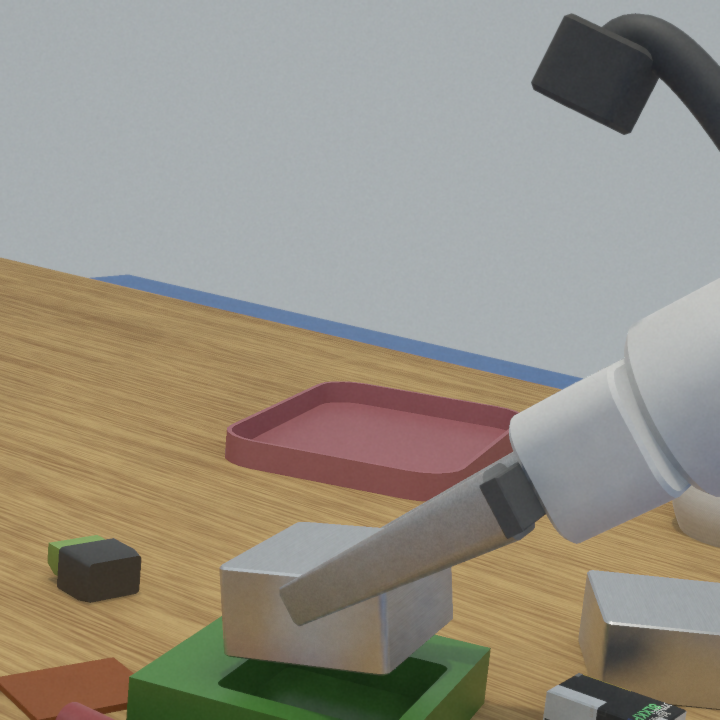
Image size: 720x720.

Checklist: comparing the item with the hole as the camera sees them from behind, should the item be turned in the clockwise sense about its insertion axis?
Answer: No
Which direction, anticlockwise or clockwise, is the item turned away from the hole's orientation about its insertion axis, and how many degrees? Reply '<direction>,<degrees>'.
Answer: clockwise,2
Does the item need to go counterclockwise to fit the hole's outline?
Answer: Yes
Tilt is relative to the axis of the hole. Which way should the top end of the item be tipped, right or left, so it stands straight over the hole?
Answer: It should be tipped right.
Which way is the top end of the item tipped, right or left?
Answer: It's tipped left.
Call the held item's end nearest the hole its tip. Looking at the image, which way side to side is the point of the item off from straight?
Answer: Right
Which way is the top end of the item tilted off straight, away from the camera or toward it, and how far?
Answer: Away from the camera, 2 degrees
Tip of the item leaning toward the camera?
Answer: Yes
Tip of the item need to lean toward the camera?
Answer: No
